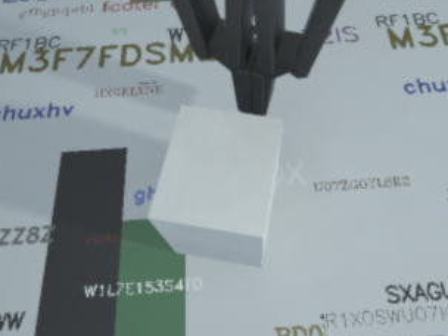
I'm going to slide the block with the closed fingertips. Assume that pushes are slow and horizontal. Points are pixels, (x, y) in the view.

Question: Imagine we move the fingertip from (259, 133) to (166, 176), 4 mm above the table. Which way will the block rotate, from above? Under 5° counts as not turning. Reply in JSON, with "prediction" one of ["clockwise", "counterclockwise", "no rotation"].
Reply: {"prediction": "counterclockwise"}

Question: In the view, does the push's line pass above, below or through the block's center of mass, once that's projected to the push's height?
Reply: Above it

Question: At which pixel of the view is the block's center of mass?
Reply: (224, 192)

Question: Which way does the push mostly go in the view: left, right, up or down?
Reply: left
